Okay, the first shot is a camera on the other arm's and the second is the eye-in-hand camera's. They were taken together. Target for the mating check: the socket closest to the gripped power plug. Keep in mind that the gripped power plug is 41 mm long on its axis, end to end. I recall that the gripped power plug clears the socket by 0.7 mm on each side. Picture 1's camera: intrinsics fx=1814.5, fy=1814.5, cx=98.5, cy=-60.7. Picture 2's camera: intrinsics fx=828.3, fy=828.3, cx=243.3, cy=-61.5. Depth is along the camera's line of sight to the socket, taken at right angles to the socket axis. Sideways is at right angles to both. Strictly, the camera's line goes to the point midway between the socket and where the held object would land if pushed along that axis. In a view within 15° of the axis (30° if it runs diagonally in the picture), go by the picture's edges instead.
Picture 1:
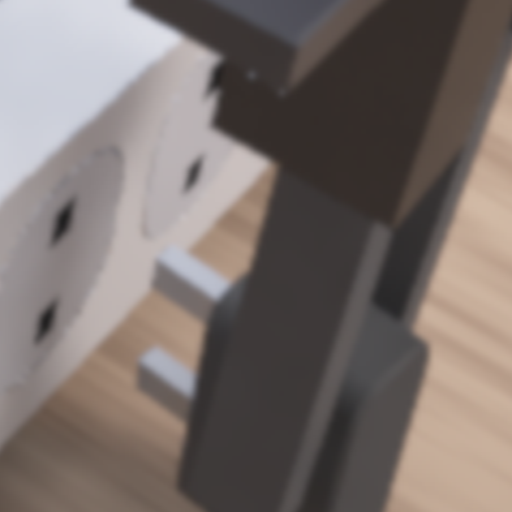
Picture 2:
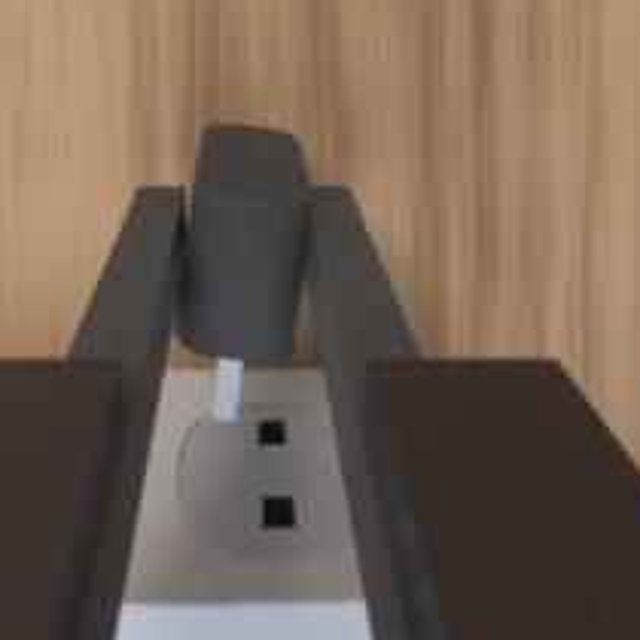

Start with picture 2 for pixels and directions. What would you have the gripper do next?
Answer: Tilt the gripped power plug's back end 7° to the left and 3° further from the camera, pivoting on its leading end. Move the gripped power plug 9.0 mm to the right and 7.2 mm nearer to the camera. Then guide it straight in.
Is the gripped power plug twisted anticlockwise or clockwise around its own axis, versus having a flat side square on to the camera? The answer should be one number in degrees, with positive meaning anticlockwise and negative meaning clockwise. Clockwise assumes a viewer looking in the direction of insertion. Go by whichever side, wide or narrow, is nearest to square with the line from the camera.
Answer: 3
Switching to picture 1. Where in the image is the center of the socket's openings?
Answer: (54, 273)
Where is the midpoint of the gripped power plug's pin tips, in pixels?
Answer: (151, 316)
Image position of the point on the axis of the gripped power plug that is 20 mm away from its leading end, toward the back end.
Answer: (254, 389)
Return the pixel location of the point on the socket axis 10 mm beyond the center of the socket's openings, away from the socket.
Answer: (109, 306)
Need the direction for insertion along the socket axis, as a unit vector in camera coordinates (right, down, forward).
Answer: [-0.81, -0.43, 0.39]
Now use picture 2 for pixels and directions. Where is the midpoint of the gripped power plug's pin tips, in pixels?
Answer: (225, 374)
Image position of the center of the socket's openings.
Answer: (274, 469)
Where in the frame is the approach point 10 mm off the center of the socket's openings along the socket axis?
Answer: (274, 412)
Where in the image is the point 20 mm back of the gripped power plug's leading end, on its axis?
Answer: (238, 269)
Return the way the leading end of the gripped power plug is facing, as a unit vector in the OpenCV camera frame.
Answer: [-0.12, 0.99, 0.05]
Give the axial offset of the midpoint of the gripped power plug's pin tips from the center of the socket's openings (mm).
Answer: 13.0
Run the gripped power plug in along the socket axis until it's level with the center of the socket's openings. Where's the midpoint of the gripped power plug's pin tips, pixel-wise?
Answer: (225, 444)
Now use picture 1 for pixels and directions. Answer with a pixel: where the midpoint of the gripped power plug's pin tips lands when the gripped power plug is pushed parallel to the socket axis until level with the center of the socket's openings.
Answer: (82, 273)
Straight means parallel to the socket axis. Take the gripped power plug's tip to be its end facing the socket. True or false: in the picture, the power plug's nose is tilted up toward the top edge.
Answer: True
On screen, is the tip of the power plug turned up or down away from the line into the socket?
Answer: up
